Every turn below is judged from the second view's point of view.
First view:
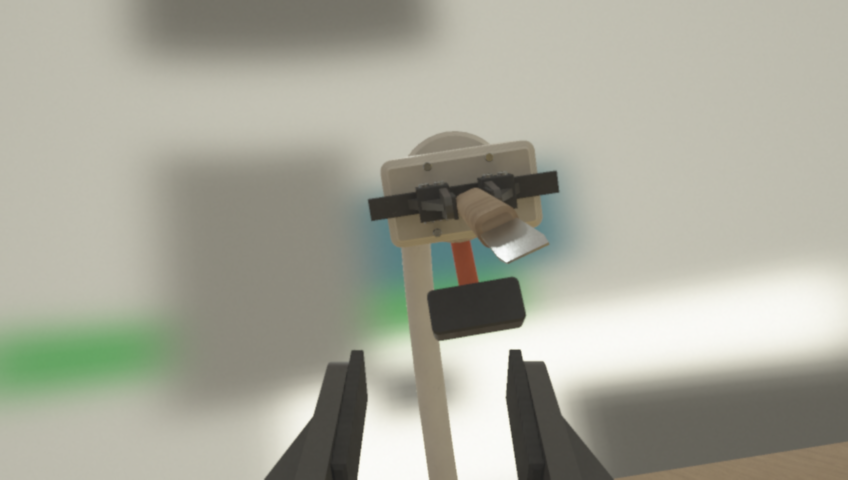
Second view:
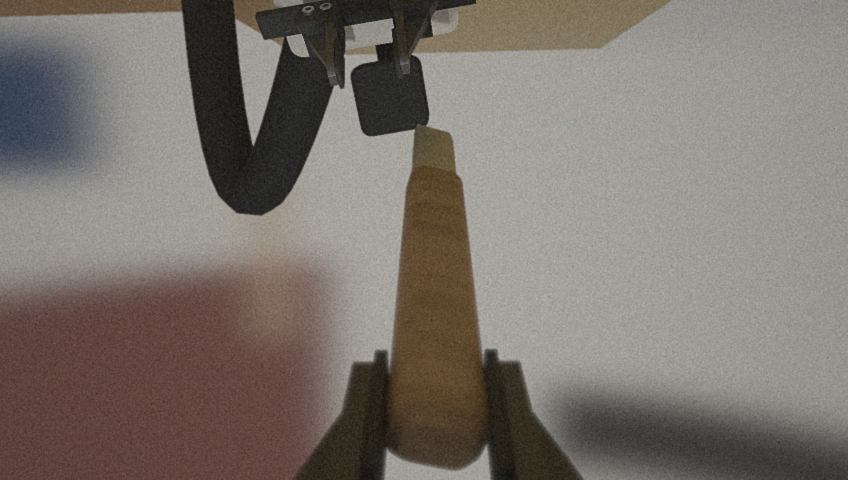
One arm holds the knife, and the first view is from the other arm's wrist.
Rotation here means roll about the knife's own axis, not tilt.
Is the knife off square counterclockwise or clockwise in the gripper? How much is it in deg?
Clockwise, 17°

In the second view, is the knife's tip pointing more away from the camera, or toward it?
Away
